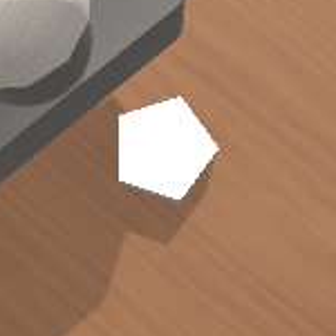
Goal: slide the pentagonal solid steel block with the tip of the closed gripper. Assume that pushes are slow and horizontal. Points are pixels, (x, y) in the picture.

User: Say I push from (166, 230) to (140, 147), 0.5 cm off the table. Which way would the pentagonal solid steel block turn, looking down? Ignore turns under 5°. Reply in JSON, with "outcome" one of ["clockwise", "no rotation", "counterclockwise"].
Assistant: {"outcome": "clockwise"}

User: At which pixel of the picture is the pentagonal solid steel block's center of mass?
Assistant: (163, 150)

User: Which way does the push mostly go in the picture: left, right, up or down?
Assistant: up
